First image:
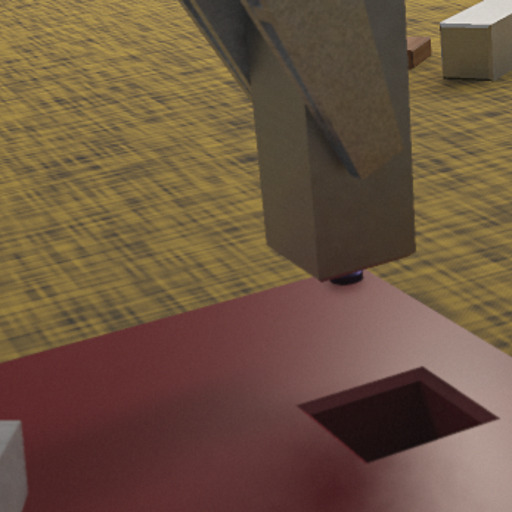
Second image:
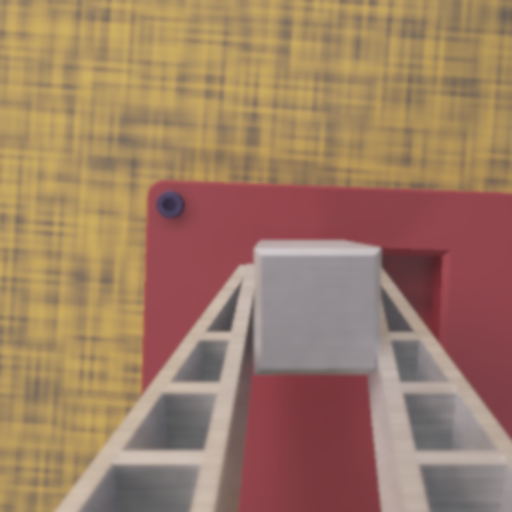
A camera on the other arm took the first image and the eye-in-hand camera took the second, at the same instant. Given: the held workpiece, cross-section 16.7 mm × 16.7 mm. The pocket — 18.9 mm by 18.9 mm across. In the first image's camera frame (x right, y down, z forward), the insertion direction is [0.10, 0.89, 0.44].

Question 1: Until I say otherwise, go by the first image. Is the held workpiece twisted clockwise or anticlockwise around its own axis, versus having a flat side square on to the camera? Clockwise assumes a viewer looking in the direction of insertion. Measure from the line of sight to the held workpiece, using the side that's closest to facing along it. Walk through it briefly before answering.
Across its tip, its midline runs from (297, 266) to (382, 241)
Square to the camera, that would run from (291, 257) to (389, 250)
So it's rolled about 28° anticlockwise
Final answer: Anticlockwise
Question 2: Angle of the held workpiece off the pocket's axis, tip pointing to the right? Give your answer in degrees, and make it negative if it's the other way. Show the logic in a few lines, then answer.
Tip at (340, 253)
10 mm back along its center line: (336, 192)
If it were straight, that would be at (334, 191)
The difference has a component of 1.5 px to the right
At about 6.69 px/mm, that's 1.5 / 6.69 = 0.2 mm
Its back end leans asin(0.2 / 10) = 1° that way, so its tip points to the left
Final answer: -1
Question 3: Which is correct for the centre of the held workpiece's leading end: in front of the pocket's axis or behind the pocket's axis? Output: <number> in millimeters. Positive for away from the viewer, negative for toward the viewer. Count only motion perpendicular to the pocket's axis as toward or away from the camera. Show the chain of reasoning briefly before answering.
Tip at (340, 253), pocket at (395, 411)
Gap along the axis ≈ 17.4 mm
Pushed straight in, it lands at (350, 356)
Its miss has a component of 59.5 px away from the viewer
Scale that way ≈ 2.88 px/mm
Offset = 59.5 / 2.88 = 20.7 mm
Final answer: 20.7
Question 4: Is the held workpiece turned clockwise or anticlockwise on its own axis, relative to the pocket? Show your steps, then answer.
Across its tip, its midline runs from (297, 266) to (382, 241)
Matched to the pocket, that would run from (296, 265) to (383, 242)
So it's rolled about 2° anticlockwise
Final answer: Anticlockwise
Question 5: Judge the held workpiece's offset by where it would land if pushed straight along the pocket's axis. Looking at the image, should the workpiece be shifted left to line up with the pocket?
No
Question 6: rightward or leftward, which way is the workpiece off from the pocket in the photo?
leftward
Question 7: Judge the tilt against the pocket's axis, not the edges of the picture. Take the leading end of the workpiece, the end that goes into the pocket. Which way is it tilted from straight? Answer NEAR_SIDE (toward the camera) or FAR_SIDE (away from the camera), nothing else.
FAR_SIDE
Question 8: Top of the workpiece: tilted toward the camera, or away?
Toward
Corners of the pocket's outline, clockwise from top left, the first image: (308, 406), (419, 371), (486, 417), (369, 456)
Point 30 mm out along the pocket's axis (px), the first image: (379, 216)
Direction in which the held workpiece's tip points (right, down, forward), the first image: [0.07, 0.87, 0.48]
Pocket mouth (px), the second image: (399, 297)
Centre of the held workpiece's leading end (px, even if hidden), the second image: (302, 283)
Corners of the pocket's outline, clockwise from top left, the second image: (357, 253), (443, 256), (440, 342), (354, 339)
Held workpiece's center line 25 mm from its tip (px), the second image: (308, 294)
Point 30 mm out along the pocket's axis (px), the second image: (417, 312)
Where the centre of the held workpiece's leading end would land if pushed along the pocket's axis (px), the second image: (303, 277)
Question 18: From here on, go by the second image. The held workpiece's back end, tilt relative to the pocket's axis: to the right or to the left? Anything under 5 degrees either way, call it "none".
none
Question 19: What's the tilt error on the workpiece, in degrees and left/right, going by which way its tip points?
3° left
